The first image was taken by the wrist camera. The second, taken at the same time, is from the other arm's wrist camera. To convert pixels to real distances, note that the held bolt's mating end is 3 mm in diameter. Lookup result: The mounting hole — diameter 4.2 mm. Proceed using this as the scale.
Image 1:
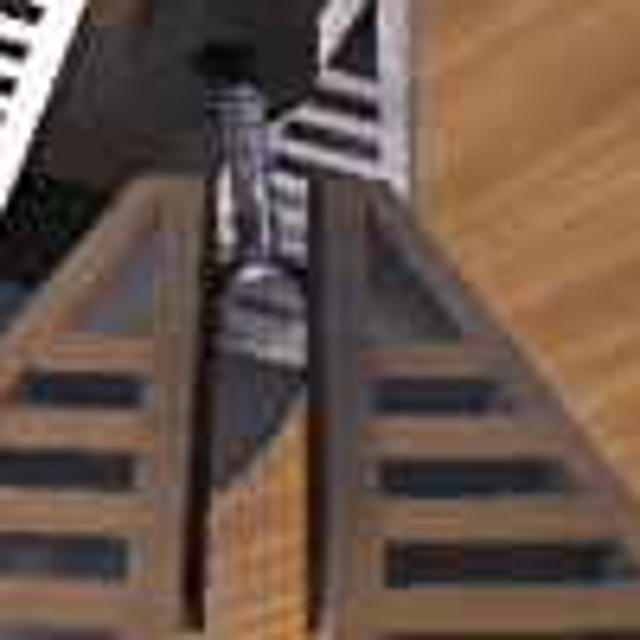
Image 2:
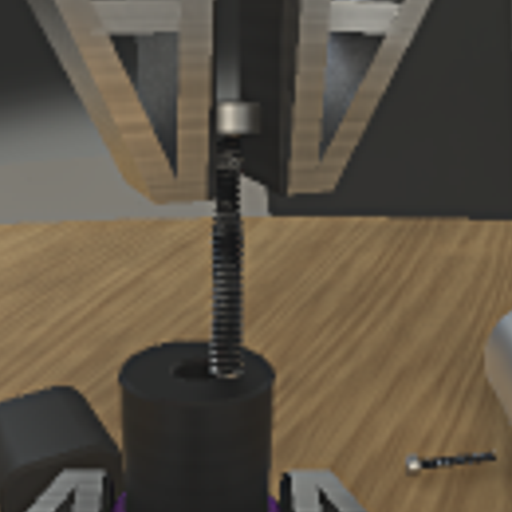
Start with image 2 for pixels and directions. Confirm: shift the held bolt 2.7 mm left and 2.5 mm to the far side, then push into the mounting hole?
Not yet. Swing the held bolt's tail end 11.6° to the near side, pivoting on its tip. Then make that move, and guide it straight in.
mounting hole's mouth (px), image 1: (223, 65)
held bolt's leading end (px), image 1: (246, 105)
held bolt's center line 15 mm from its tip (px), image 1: (255, 224)
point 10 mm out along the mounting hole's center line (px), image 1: (218, 162)
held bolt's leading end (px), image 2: (227, 373)
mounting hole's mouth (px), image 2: (196, 368)
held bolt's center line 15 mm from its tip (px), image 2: (227, 203)
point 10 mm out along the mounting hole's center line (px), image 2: (196, 263)
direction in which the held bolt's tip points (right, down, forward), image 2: [0.01, 0.96, 0.29]
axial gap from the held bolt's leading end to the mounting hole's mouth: 0.6 mm
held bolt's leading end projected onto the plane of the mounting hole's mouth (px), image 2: (227, 380)
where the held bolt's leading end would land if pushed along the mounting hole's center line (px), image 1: (246, 99)
